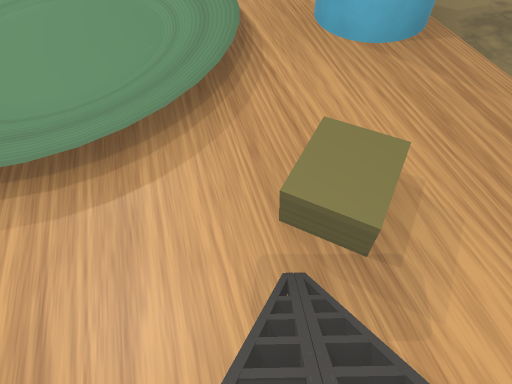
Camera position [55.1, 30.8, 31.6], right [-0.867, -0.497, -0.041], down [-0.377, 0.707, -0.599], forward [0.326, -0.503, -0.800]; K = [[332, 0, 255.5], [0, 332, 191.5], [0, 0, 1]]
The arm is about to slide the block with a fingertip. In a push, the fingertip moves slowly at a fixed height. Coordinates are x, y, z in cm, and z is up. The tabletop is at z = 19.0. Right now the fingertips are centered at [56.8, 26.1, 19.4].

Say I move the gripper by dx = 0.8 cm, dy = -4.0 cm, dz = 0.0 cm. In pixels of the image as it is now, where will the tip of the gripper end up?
[315, 195]

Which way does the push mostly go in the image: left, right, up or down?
up

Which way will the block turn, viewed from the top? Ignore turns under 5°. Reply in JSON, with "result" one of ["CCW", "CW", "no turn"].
{"result": "CW"}

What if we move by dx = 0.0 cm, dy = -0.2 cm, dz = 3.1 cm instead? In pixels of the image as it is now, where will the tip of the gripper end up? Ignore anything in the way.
[301, 234]

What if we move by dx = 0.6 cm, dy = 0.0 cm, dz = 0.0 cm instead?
[279, 270]

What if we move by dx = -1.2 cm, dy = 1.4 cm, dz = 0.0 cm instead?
[306, 327]

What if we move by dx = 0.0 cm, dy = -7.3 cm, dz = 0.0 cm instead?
[359, 153]

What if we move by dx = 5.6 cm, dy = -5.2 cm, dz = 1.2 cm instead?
[238, 126]
